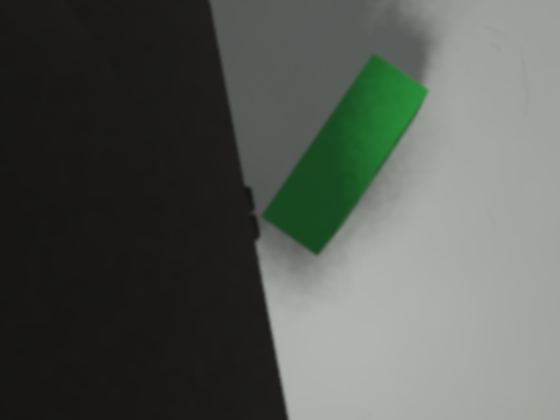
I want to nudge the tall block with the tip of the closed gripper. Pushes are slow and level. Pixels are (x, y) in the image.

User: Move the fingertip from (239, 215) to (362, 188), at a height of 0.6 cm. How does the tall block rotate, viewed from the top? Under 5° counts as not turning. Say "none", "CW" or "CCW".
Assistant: CCW
